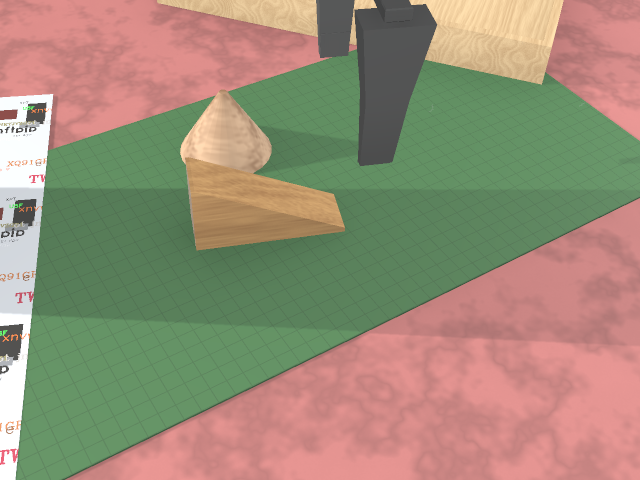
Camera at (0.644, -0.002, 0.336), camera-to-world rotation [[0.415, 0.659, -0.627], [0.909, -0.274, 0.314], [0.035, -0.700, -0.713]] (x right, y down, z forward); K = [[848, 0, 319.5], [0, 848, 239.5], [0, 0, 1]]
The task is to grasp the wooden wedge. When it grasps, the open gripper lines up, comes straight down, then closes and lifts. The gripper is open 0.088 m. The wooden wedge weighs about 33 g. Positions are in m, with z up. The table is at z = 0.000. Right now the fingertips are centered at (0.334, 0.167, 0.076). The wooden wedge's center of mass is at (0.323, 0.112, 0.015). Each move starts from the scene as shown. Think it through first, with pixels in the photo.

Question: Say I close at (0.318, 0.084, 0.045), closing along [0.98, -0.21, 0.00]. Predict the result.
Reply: Open fingertips: (181, 121) and (200, 232)
Their height above the table: 0.045 m
Way in: clear.
Between the pads: nothing. They close 0.003 m short of it.
Answer: The fingers miss it, and close on air.

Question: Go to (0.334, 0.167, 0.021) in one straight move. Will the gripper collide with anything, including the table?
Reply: Path of the gripper's tip: (352, 105) to (346, 185)
Height above the table: 0.076 m to 0.021 m
Nothing is in the way.
Answer: No.

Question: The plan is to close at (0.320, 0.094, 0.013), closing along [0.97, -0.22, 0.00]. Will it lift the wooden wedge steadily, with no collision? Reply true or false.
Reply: Open fingertips: (205, 163) and (223, 273)
Their height above the table: 0.013 m
Way in: clear.
The fingers overlap it by 0.029 m from their tips.
Width at the pads: 0.027 m
Once gripped, the pads press on it head-on.
Weight: about 33 g
Center of mass: (245, 207), 0.018 m horizontally from the middle of where it's gripped
The pads can hold that.
Answer: true
